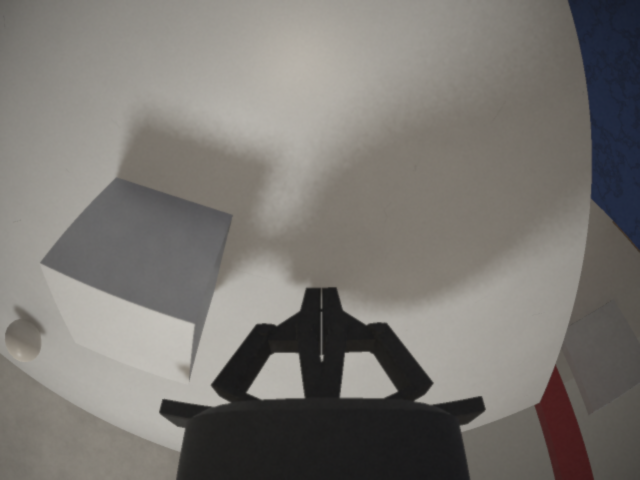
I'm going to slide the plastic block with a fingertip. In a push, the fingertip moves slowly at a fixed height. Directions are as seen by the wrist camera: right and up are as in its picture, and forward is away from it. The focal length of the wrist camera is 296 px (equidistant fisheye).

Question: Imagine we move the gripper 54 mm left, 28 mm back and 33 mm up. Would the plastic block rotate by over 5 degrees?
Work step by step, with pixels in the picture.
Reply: The push goes from (321, 294) to (171, 212).
In the picture, it goes mostly left.
The center of mass is at (144, 282). Projected to the push's height, it's at (163, 247).
The push's line passes above the center of mass.
Pushing left, above the center of mass, turns it counterclockwise.
Answer: Yes.
